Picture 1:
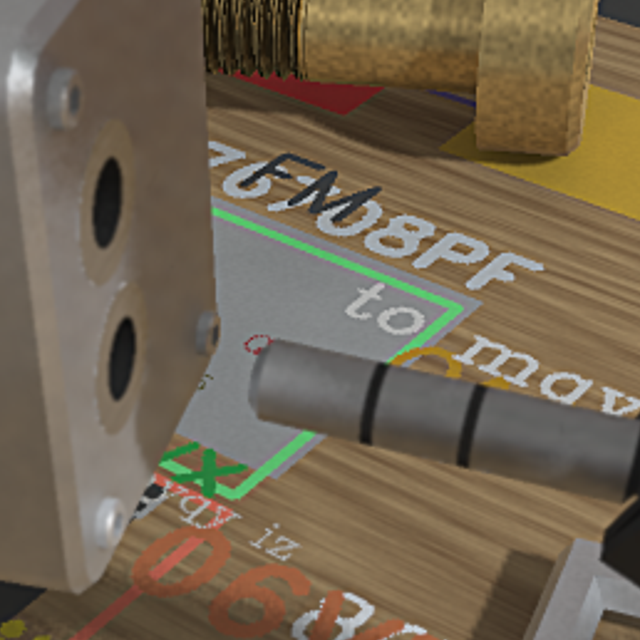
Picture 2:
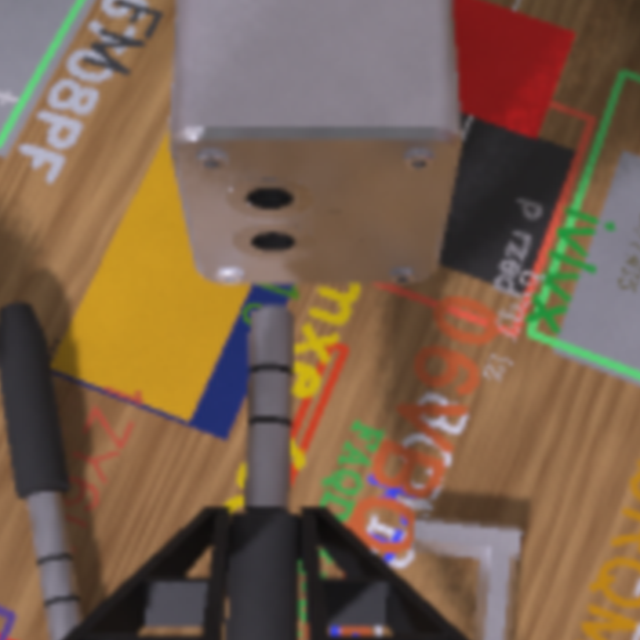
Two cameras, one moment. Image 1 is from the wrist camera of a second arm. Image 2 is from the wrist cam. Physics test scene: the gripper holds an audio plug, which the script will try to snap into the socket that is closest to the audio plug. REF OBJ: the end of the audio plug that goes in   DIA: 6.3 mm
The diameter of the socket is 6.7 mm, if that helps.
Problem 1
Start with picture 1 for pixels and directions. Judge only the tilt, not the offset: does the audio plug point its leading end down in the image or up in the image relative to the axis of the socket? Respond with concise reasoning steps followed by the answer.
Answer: Leading end at (257, 376)
20 mm back along its center line: (512, 435)
If it were straight, that would be at (515, 415)
The difference has a component of 20.3 px down in the image
At about 13.52 px/mm, that's 20.3 / 13.52 = 1.5 mm
Its rear end leans asin(1.5 / 20) = 4° that way, so its leading end points up in the image
So: up
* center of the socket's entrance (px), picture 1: (121, 358)
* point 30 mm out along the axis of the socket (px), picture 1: (503, 415)
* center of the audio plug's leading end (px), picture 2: (273, 309)
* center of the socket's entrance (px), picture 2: (273, 241)
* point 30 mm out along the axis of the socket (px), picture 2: (270, 436)
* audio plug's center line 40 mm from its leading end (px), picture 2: (263, 587)
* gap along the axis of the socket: 10.9 mm
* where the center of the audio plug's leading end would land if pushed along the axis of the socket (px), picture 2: (273, 241)
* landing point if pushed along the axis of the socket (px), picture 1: (122, 356)
